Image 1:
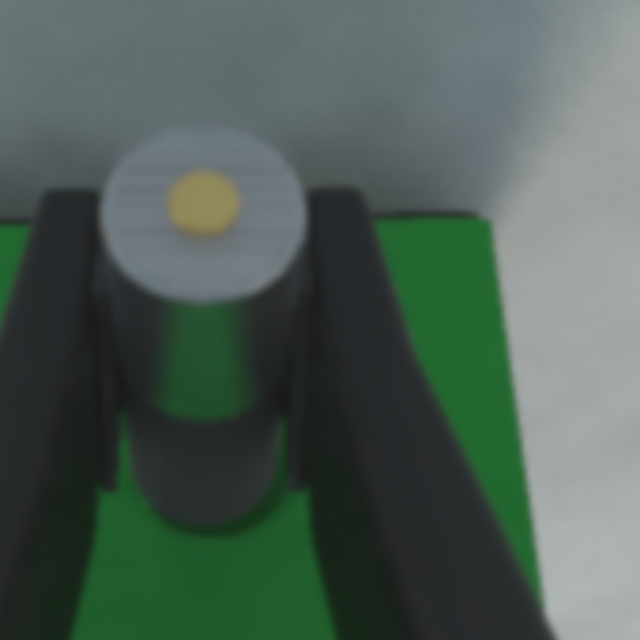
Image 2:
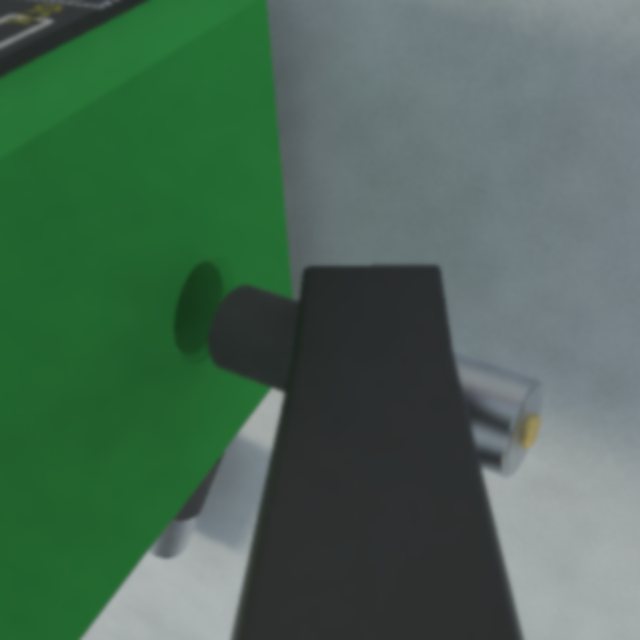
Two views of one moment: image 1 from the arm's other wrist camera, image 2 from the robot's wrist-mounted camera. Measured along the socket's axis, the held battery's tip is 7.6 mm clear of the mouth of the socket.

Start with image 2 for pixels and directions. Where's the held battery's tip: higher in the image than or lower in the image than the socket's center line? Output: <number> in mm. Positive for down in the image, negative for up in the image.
1.5
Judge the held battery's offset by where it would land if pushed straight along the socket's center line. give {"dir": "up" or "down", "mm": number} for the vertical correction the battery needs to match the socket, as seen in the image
{"dir": "up", "mm": 1.5}
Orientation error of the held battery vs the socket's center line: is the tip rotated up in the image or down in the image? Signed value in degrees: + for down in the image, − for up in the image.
-5
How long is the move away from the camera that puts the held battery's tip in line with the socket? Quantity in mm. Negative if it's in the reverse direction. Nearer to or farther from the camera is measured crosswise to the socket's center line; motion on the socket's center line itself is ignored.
3.4
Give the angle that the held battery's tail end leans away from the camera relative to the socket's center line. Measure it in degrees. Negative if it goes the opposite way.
-5
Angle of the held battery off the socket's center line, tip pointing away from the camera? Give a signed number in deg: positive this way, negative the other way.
5
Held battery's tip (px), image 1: (203, 456)
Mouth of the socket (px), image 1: (213, 460)
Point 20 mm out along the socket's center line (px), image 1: (214, 360)
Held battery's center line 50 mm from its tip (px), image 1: (203, 208)
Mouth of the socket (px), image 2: (205, 310)
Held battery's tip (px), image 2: (234, 326)
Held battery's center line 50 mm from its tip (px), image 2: (525, 429)
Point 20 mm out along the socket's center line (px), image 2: (313, 336)
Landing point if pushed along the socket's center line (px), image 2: (193, 316)
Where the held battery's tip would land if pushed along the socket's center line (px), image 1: (203, 491)
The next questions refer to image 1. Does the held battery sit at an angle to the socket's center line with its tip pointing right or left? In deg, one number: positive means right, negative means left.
0
